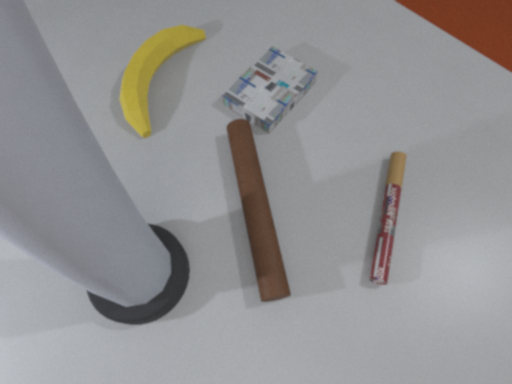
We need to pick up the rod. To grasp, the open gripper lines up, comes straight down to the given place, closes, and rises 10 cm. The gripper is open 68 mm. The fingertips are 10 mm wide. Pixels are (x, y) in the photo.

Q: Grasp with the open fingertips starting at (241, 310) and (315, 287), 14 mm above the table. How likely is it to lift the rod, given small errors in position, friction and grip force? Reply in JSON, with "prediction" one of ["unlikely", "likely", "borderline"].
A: {"prediction": "likely"}
